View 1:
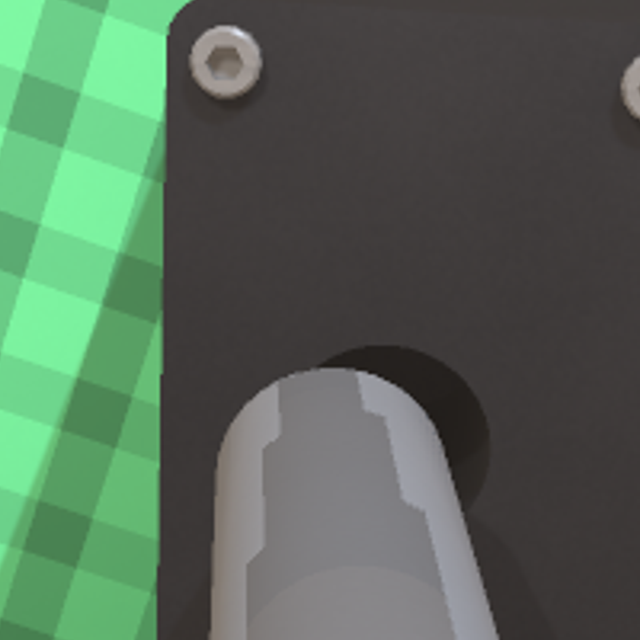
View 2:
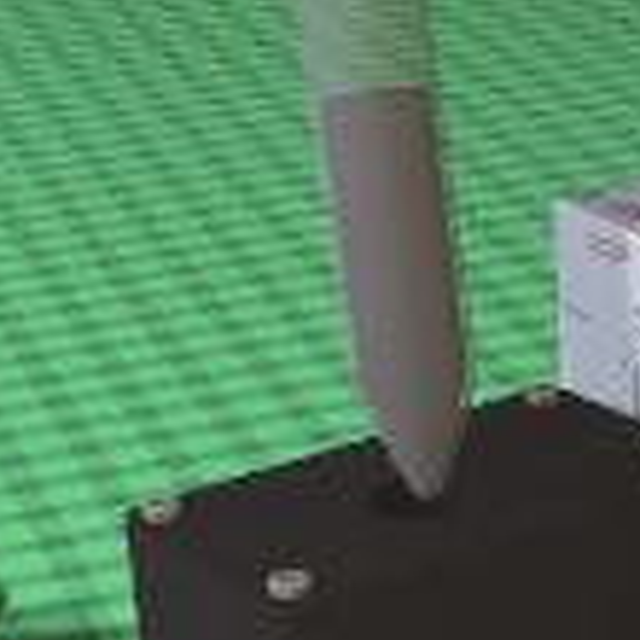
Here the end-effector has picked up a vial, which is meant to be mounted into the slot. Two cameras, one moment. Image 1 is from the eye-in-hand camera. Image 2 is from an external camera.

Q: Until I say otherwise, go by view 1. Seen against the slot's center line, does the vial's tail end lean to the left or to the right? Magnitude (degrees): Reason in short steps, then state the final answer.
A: Leading end at [324, 420]
50 mm back along its center line: [349, 617]
If it were straight, that would be at [272, 617]
The difference has a component of 75.0 px to the right
At about 14.03 px/mm, that's 75.0 / 14.03 = 5.3 mm
Its tail end leans asin(5.3 / 50) = 6° that way, so its leading end points to the left
Answer: right, 6°
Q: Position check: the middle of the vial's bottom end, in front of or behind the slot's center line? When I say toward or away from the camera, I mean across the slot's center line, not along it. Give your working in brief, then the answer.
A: View 1: leading end at [324, 420], slot at [384, 448]
View 2: leading end at [429, 491], slot at [429, 496]
Let g be the gap along the axis, d the offset away from view 1's camera, and s the offset to the right in view 1
s ≈ -6.0 mm
In view 1 it looks -1.6 mm out along the axis: 0.3 g + 0.95 d + 0.05 s = -1.6
In view 2 it looks 0.7 mm out along the axis: 0.92 g + 0.15 d + 0.35 s = 0.7
Solving: g = 3.4 mm, d = -2.5 mm
Answer: in front
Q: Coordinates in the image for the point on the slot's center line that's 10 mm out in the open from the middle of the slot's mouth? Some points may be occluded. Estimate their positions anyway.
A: [378, 480]
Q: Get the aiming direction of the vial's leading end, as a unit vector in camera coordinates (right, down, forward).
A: [-0.12, -0.29, 0.95]
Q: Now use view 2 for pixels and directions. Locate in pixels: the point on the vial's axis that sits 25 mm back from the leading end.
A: [408, 337]
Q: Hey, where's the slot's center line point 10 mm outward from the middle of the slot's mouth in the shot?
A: [425, 437]
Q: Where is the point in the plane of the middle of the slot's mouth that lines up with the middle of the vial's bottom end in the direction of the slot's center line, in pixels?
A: [431, 512]
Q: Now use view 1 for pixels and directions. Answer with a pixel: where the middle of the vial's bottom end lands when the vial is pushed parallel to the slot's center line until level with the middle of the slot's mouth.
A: [327, 410]
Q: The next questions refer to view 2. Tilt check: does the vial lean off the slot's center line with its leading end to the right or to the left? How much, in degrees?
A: right, 4°
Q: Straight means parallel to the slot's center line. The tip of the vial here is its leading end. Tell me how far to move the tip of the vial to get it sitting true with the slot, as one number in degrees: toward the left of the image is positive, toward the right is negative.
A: 4°
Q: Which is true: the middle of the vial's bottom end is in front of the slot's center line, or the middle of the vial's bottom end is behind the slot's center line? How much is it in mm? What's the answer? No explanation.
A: in front, 6.5 mm
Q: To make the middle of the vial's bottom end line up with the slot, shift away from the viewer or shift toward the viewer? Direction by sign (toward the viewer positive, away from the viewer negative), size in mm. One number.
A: -6.5
